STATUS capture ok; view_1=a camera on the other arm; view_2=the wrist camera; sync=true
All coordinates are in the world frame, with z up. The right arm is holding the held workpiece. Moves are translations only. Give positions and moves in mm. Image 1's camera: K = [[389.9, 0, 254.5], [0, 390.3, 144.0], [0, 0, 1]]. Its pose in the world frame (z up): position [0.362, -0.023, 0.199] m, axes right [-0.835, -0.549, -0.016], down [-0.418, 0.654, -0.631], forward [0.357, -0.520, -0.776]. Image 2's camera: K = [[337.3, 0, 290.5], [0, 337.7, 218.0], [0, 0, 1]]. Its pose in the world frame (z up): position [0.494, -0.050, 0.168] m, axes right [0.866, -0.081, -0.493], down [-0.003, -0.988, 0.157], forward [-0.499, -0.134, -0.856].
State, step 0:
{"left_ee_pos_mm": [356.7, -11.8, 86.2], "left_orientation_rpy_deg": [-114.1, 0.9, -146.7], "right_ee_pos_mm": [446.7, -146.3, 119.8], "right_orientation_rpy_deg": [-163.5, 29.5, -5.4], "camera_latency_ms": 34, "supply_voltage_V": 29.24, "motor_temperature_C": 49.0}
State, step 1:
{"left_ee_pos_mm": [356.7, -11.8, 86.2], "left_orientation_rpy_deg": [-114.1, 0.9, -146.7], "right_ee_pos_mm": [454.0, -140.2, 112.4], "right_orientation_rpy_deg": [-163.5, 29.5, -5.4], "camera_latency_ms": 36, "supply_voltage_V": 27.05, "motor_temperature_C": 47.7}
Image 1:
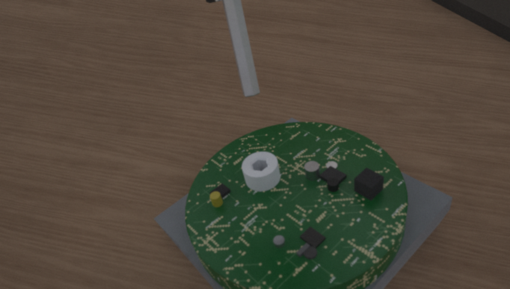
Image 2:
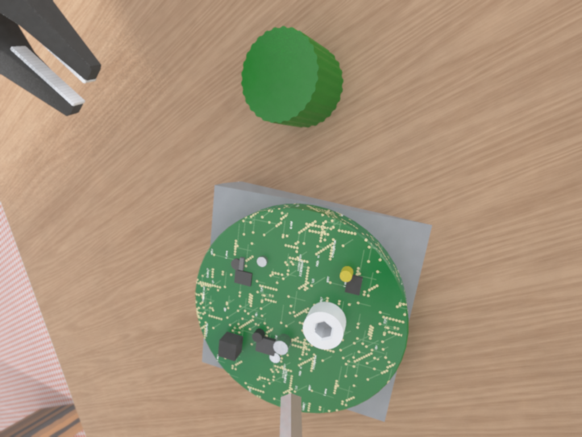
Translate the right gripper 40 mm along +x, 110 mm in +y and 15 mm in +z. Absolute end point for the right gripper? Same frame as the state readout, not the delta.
[494.0, -30.2, 127.4]
